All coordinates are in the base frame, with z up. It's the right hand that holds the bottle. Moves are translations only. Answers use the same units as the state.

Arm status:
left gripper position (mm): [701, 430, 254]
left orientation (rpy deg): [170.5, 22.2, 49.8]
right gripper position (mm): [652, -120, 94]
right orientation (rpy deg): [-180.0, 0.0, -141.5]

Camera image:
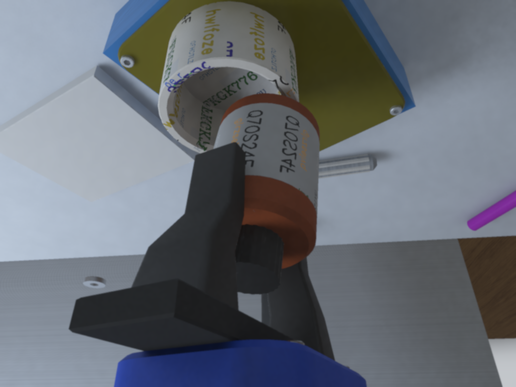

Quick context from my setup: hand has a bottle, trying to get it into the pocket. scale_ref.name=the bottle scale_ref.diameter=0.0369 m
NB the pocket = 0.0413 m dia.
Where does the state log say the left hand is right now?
[701, 430, 254]
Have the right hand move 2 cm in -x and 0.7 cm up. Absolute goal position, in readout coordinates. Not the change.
[632, -120, 101]
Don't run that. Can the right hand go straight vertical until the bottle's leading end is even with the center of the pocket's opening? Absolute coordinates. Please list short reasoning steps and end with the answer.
Now at [652, -120, 94]
Move by [0, 0, -3]
x: 652 + 0 = 652
y: -120 + 0 = -120
z: 94 - 3 = 91
Answer: [652, -120, 91]
